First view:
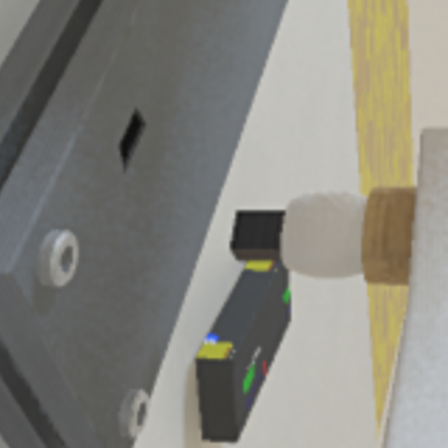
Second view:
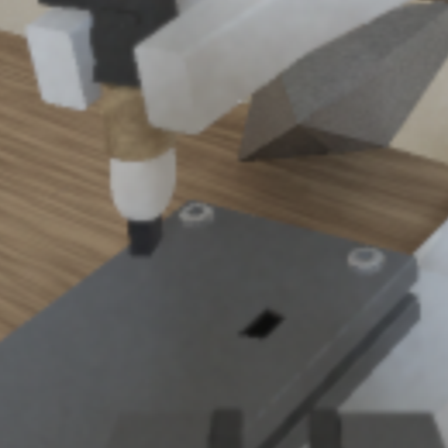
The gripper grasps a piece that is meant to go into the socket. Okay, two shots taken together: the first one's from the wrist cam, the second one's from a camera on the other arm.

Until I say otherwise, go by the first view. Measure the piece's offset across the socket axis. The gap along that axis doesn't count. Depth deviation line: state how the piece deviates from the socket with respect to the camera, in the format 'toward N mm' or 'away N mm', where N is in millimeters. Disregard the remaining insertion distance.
away 15.1 mm
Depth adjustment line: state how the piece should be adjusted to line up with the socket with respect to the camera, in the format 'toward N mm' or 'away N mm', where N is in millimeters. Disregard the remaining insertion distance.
toward 15.1 mm
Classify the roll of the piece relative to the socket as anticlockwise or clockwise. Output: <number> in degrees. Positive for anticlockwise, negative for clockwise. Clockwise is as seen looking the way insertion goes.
18
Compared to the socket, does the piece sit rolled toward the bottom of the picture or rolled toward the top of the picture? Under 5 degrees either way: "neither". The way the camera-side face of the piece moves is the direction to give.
down
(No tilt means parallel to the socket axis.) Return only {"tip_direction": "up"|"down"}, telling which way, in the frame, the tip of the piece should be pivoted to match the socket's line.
{"tip_direction": "up"}
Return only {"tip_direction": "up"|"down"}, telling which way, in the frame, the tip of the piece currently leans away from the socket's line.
{"tip_direction": "down"}
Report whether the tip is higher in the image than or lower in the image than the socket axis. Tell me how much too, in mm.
10.2 mm lower
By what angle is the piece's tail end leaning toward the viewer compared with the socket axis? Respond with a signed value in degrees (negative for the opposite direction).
4
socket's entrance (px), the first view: (131,137)
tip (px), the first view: (236,233)
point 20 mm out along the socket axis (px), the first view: (310,149)
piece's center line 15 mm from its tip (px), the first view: (355,234)
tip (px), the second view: (147,246)
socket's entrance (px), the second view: (263,324)
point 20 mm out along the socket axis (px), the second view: (250,196)
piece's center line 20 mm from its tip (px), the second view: (140,120)
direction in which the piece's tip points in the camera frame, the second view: [0.00, 0.89, 0.47]
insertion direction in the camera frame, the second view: [0.08, 0.91, 0.42]
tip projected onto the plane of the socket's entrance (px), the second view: (154,296)
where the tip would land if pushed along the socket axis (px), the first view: (169,228)
